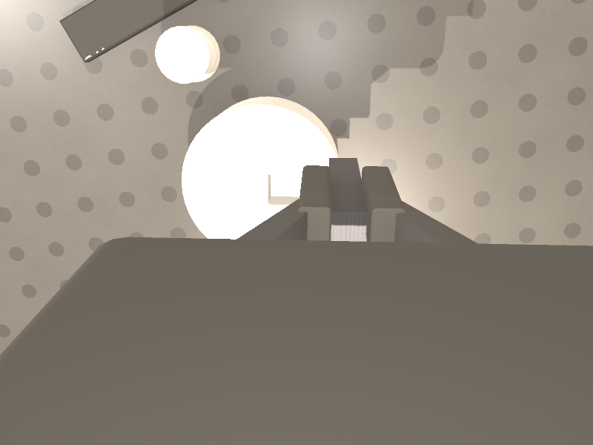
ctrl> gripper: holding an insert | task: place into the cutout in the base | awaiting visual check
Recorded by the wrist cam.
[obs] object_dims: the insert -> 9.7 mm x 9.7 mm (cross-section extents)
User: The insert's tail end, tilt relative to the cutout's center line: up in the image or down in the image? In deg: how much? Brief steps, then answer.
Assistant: Tip at x=342, y=171
50 mm back along its center line: x=348, y=228
If it were straight, that would be at x=350, y=215
The difference has a component of 12.6 px down in the image
At about 3.64 px/mm, that's 12.6 / 3.64 = 3.5 mm
Its tail end leans asin(3.5 / 50) = 4° that way, so its tip points up in the image
=> down, 4°

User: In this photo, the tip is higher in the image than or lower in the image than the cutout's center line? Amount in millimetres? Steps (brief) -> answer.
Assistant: Tip at x=342, y=171, cutout at x=283, y=190
Gap along the axis ≈ 0.5 mm
Pushed straight in, it lands at x=342, y=170
Its miss has a component of 19.7 px up in the image
Scale that way ≈ 2.76 px/mm
Offset = 19.7 / 2.76 = 7.1 mm
=> higher, 7.1 mm

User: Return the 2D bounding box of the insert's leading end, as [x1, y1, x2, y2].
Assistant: [328, 157, 357, 184]

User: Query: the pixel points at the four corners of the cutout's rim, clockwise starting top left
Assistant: x=268, y=174, x=299, y=175, x=298, y=205, x=268, y=204

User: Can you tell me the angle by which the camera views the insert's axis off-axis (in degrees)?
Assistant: 17°

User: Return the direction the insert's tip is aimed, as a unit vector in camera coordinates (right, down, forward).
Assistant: [0.05, -0.39, 0.92]

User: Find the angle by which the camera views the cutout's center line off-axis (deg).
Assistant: 16°

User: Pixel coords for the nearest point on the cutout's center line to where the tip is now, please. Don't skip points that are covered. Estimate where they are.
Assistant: x=283, y=190
